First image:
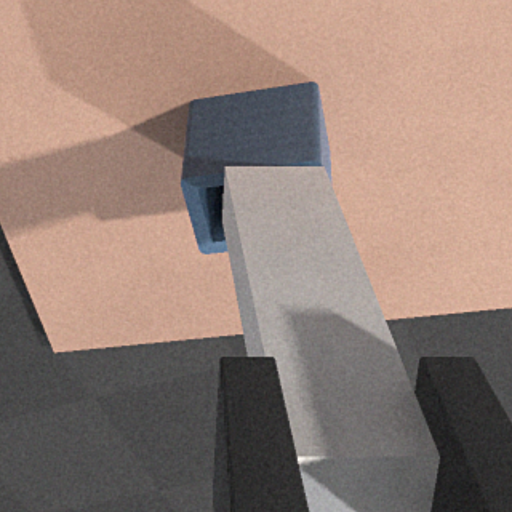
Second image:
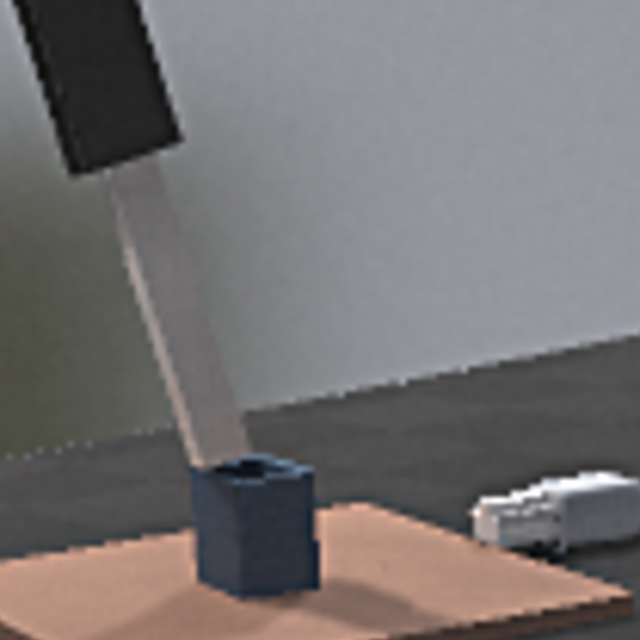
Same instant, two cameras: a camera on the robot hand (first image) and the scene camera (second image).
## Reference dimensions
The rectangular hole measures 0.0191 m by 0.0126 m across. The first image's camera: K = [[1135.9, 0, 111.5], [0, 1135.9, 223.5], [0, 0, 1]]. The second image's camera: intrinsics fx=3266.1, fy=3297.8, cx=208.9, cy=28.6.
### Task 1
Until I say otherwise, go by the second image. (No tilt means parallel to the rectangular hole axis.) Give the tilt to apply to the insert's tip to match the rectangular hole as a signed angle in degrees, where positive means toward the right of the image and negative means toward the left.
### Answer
-14°

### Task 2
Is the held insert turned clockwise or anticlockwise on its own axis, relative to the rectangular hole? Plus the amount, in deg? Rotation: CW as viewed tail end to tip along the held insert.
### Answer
14° clockwise

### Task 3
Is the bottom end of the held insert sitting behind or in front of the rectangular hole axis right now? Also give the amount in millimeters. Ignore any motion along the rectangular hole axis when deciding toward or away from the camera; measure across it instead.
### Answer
1.1 mm behind

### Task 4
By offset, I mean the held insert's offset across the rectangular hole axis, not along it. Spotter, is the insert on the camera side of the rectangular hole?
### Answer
No

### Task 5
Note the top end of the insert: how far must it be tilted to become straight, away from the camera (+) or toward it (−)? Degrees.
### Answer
-4°

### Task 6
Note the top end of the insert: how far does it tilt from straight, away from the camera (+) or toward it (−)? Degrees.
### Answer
4°

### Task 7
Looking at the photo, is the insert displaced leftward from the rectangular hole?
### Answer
Yes

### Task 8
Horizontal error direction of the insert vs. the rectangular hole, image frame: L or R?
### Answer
L

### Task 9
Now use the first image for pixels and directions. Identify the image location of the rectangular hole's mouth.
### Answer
(258, 209)

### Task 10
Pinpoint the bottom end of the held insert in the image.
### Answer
(272, 193)

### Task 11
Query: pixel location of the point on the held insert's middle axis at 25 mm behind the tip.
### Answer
(293, 266)

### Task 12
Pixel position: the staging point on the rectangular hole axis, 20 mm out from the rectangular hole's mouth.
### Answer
(256, 288)

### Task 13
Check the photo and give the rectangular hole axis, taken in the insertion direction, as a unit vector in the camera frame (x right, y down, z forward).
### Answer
[0.11, -0.65, 0.75]

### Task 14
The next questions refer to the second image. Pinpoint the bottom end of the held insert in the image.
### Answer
(221, 459)

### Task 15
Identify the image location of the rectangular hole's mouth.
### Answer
(250, 469)

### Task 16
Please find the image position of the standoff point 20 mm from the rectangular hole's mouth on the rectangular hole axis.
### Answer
(244, 372)

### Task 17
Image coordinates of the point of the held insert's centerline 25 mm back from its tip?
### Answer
(184, 342)

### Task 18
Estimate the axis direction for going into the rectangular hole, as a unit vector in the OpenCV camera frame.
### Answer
[0.07, 1.00, 0.06]

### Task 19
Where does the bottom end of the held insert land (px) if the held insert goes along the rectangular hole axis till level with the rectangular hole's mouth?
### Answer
(222, 470)

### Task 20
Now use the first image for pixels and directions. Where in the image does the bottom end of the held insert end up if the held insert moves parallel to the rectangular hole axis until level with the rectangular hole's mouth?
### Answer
(272, 185)

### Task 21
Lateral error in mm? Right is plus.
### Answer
2.4 mm

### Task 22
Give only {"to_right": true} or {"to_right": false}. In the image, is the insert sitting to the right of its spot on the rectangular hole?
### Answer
{"to_right": true}
